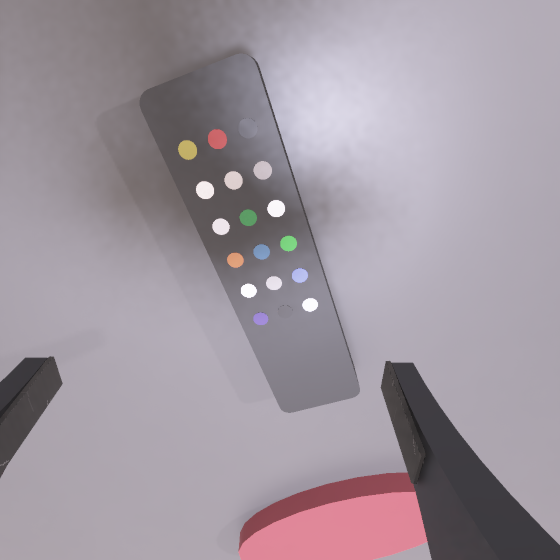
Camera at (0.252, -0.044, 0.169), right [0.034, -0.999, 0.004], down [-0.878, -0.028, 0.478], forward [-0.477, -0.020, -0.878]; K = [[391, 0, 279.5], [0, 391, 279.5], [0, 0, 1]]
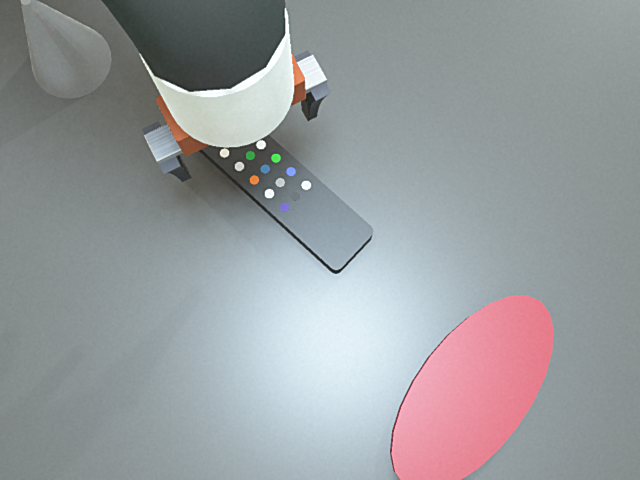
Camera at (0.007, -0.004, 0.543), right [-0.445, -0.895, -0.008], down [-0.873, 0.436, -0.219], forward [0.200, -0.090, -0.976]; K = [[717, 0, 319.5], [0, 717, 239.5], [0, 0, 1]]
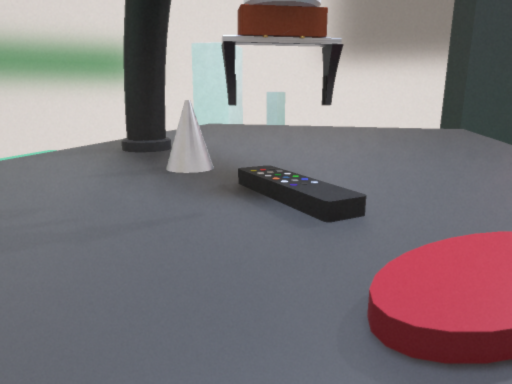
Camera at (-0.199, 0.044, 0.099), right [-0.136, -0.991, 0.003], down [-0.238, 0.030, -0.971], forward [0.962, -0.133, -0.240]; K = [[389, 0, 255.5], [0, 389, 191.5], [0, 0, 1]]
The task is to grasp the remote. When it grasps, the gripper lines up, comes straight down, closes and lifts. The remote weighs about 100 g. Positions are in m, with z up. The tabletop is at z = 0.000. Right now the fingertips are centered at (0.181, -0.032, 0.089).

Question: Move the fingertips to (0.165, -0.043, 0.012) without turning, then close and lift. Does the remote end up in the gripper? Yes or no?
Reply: Yes

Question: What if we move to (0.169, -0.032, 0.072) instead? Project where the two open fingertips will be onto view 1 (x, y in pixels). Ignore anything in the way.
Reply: (94, 360) and (364, 363)

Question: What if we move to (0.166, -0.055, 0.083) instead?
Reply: (160, 395) and (447, 398)
